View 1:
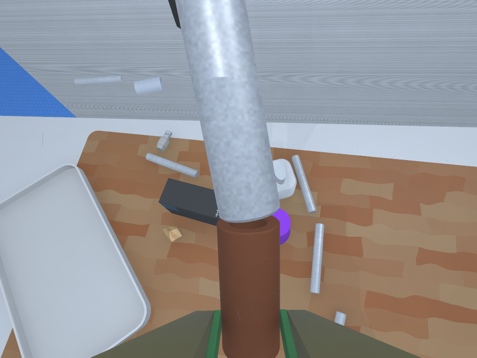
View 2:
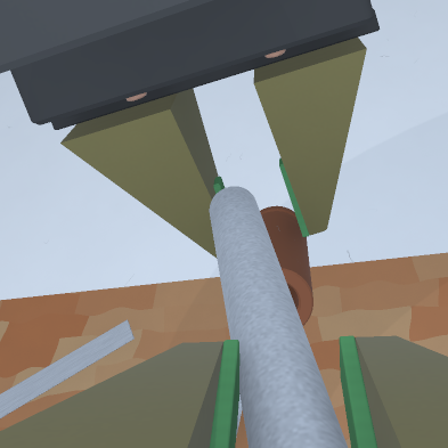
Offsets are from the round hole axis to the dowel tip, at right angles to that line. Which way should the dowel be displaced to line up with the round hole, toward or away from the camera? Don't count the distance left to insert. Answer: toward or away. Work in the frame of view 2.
away

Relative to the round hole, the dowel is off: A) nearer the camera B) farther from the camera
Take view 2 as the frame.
A

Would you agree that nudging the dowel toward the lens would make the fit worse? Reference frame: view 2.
Yes

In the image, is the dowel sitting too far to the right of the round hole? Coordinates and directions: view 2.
No

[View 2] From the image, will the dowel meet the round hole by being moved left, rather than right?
No

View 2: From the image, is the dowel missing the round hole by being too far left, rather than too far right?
Yes

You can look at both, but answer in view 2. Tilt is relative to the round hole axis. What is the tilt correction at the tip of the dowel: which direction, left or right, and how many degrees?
Right, 9.4°

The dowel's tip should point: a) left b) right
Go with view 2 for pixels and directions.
b
